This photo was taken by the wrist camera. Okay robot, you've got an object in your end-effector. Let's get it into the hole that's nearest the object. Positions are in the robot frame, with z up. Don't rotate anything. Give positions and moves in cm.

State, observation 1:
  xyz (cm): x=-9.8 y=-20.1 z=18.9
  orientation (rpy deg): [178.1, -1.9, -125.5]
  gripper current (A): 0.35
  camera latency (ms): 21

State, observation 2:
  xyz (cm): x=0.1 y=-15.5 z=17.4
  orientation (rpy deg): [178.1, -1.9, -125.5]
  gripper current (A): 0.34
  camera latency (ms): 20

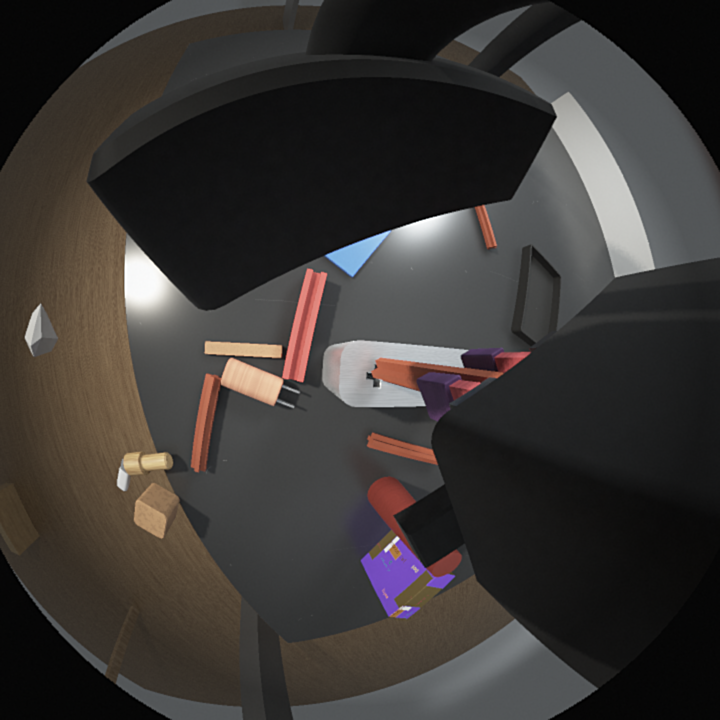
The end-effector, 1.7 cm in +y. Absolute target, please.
x=0.1 y=-13.8 z=17.4
